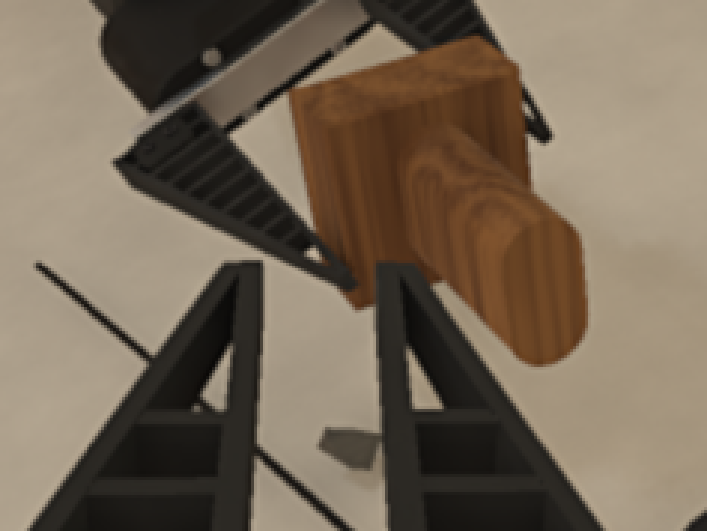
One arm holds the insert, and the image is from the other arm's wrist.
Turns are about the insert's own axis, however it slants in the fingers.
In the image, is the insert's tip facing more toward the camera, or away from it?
Toward
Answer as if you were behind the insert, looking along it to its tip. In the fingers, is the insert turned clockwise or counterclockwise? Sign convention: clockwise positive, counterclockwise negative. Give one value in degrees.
-21
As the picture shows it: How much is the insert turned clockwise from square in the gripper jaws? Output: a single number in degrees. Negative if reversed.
21
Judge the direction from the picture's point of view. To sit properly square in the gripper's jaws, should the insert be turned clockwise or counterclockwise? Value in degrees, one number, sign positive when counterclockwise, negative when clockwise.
21
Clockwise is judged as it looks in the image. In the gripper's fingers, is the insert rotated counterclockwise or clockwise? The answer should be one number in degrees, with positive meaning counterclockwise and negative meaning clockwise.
-21
